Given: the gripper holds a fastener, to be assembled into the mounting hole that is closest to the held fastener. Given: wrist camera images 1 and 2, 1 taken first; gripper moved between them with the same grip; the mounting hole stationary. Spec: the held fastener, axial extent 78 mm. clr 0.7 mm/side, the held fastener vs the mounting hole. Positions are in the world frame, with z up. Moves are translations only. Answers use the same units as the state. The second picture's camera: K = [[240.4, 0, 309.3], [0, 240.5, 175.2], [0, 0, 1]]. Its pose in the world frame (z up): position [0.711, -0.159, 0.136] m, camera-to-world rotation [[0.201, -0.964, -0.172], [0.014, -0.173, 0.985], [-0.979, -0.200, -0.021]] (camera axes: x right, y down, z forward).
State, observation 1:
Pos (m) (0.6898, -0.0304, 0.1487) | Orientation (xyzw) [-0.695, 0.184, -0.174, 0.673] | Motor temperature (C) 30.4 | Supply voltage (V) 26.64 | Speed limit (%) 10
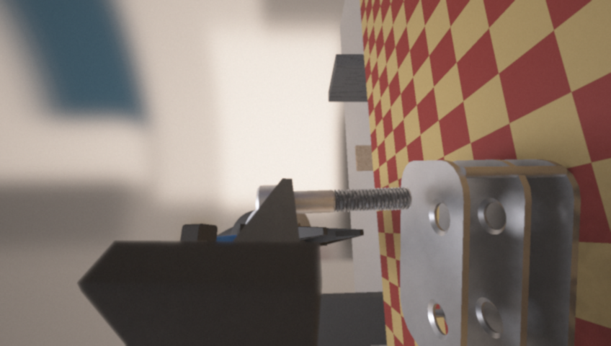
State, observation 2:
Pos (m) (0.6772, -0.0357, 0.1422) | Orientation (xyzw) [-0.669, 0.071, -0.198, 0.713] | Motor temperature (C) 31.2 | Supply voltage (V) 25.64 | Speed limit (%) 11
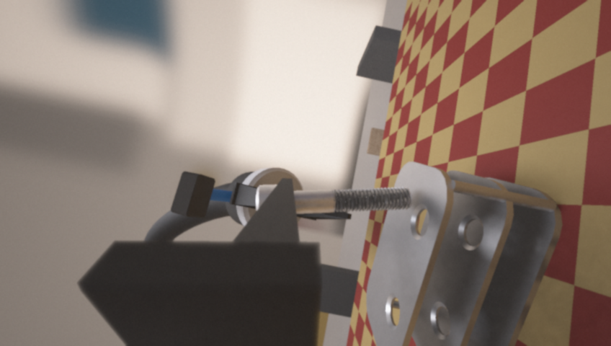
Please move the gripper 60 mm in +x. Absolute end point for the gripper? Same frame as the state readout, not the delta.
(0.7372, -0.0357, 0.1422)
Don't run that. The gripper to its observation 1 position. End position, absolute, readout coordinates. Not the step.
(0.6898, -0.0304, 0.1487)
